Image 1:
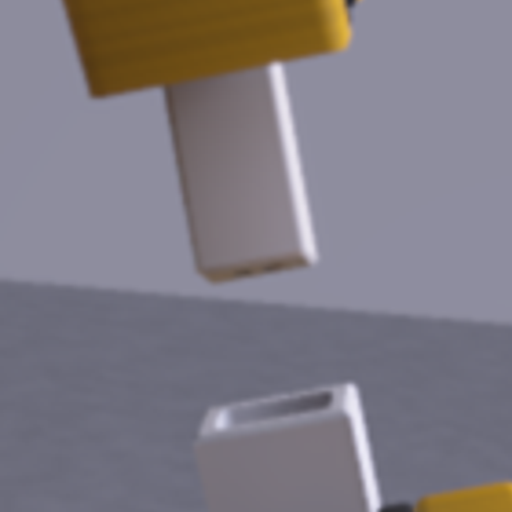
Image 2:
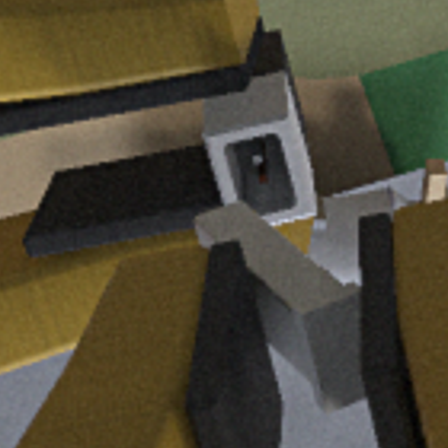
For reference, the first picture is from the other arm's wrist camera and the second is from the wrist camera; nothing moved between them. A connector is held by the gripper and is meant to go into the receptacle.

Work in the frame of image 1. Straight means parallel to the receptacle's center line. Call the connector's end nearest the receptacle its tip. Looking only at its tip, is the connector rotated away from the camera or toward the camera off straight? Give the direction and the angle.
Toward the camera, 20°
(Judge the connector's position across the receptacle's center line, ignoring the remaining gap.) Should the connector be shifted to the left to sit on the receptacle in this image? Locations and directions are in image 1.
Yes
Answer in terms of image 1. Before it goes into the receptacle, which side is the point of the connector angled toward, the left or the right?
It's angled toward the left.
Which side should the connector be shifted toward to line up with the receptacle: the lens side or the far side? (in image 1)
the far side
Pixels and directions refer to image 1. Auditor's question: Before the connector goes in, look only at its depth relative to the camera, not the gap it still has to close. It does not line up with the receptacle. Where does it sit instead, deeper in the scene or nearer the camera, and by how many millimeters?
Nearer the camera, 4 mm
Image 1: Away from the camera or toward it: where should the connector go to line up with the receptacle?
Away from it
